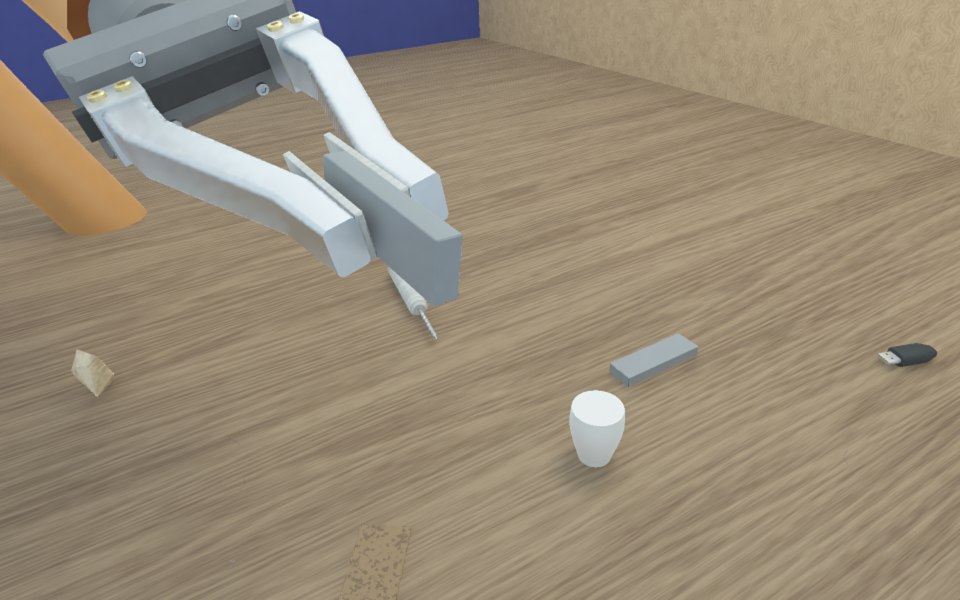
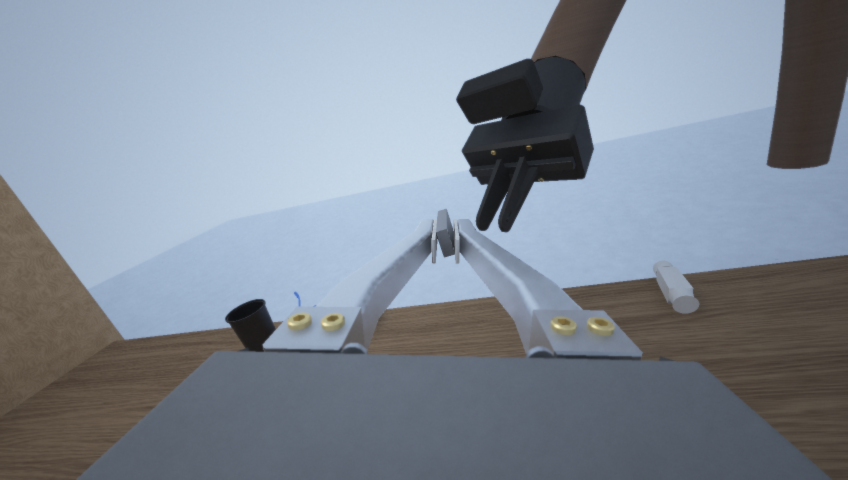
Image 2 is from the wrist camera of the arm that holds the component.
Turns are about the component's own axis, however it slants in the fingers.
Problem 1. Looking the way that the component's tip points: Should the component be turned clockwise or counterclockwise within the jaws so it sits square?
Clockwise
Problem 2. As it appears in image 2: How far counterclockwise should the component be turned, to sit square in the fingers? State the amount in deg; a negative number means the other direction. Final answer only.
-17.2
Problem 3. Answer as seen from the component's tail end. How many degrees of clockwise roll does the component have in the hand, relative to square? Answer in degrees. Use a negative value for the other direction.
-17.2
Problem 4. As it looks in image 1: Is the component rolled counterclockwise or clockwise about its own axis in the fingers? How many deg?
Clockwise, 17.2 degrees
